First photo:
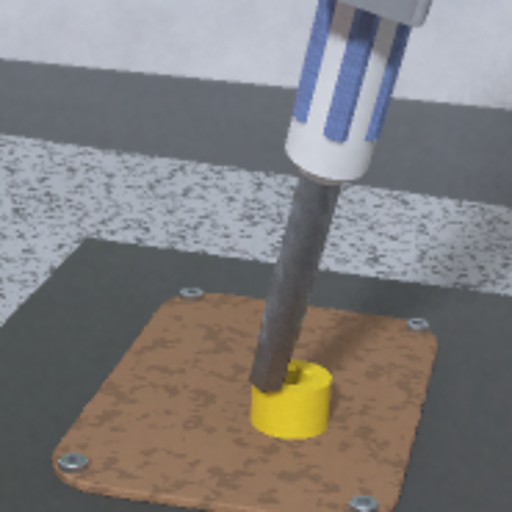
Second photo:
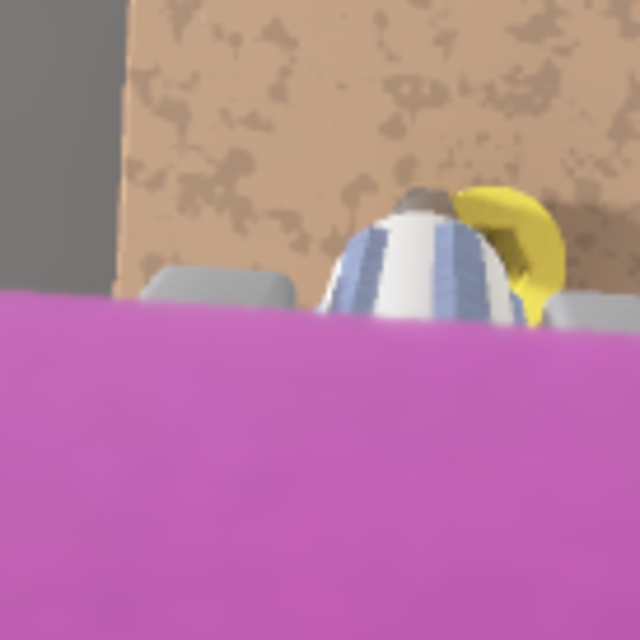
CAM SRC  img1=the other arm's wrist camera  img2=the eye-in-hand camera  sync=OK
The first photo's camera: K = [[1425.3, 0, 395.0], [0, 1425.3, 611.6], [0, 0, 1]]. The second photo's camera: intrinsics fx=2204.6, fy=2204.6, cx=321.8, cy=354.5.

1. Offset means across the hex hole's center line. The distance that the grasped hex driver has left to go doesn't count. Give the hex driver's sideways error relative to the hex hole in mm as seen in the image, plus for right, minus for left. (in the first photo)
-4.9 mm

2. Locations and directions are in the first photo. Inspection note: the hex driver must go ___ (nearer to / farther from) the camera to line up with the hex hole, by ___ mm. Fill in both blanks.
Farther from, 6.4 mm

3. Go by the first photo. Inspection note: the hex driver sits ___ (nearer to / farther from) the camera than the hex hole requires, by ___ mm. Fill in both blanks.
Nearer to, 6.4 mm

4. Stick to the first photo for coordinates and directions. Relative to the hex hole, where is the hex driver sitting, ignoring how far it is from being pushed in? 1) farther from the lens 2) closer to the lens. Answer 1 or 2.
2

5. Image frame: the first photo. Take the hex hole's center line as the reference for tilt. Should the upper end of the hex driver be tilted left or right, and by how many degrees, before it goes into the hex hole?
Left, 10 degrees

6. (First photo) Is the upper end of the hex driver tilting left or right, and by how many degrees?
Right, 10 degrees

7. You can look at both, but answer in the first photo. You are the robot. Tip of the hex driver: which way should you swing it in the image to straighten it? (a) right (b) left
a

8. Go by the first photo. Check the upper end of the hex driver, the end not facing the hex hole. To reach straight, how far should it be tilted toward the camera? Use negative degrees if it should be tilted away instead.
-14°
